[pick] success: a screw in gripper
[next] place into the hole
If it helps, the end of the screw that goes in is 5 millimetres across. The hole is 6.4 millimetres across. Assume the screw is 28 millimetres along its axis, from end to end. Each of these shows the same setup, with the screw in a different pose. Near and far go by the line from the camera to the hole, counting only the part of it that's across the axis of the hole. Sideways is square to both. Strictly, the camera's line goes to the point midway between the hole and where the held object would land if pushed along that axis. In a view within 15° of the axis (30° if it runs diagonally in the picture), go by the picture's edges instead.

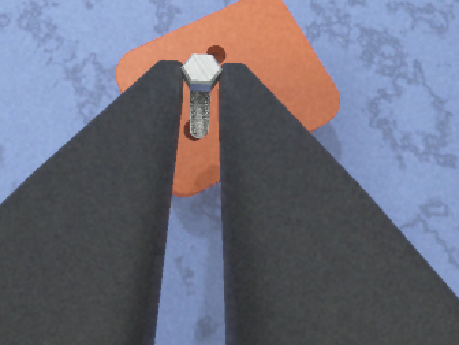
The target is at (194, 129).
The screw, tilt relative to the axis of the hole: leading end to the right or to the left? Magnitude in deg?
Right, 1°

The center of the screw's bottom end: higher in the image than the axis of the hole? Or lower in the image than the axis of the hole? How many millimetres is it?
Lower, 3.1 mm

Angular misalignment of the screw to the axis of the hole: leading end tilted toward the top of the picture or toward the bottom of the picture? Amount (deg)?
Down, 18°

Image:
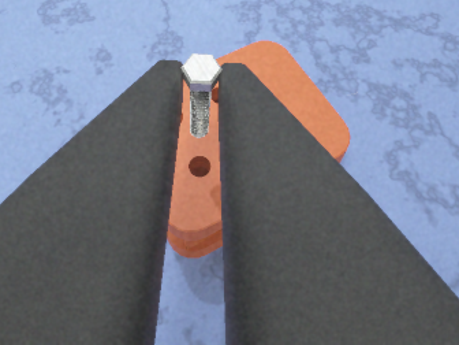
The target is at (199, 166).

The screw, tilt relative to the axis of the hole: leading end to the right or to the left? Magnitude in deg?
Left, 2°

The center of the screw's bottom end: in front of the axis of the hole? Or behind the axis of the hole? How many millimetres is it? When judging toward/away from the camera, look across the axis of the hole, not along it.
Behind, 1.5 mm

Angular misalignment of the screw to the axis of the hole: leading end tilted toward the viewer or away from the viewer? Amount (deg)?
0°

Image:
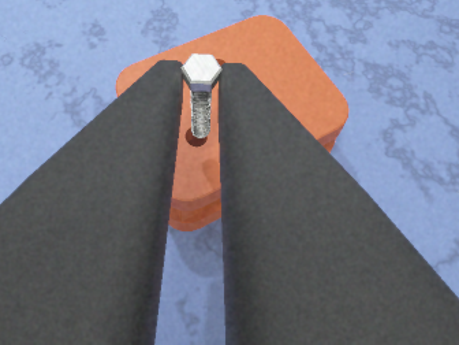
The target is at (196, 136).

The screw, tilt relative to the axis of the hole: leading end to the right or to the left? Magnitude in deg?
Right, 1°

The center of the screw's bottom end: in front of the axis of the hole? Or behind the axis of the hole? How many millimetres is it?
In front, 3.7 mm

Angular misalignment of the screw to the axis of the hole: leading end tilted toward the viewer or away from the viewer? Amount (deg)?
0°

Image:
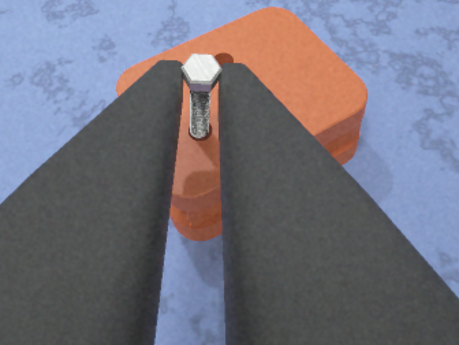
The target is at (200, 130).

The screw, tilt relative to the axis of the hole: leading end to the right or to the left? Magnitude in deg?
Left, 6°

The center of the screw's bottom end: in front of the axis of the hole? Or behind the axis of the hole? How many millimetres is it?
In front, 0.1 mm

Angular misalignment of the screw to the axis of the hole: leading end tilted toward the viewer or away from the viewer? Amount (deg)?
Away, 7°

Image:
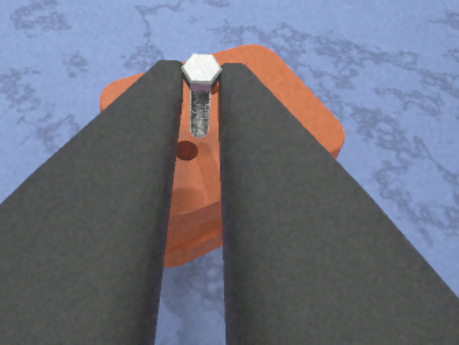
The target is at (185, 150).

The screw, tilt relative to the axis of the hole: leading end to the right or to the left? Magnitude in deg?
Right, 3°

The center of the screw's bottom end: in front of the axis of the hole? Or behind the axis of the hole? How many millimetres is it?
Behind, 3.5 mm

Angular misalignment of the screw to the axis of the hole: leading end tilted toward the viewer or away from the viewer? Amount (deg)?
Away, 13°

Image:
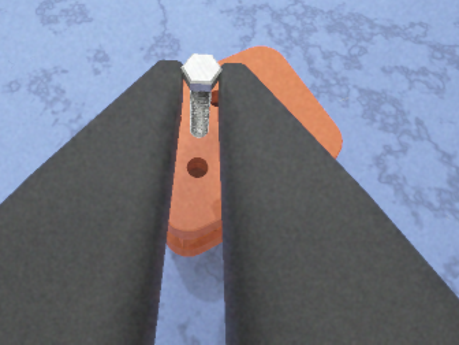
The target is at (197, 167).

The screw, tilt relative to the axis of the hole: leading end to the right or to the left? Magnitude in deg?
0°

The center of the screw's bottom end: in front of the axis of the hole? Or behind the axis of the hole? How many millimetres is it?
0.0 mm

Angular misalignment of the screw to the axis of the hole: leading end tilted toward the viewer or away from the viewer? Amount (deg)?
0°

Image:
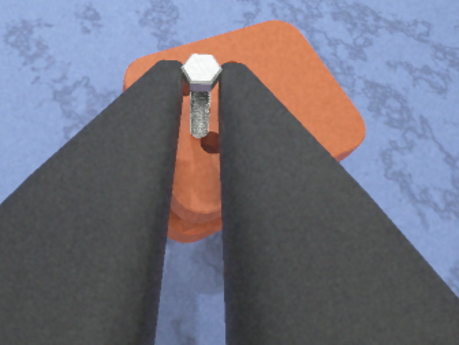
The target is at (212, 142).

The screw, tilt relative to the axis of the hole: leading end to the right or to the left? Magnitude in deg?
Right, 9°

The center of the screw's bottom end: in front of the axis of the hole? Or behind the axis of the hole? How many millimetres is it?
Behind, 0.7 mm

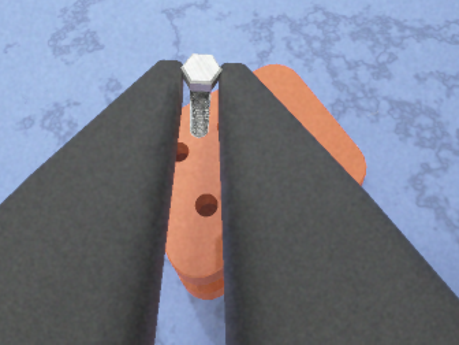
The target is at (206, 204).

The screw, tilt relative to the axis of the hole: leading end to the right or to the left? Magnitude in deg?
Left, 7°

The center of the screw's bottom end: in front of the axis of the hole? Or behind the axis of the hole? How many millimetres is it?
Behind, 11.6 mm

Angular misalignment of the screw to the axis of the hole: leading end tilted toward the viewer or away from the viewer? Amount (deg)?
Away, 2°
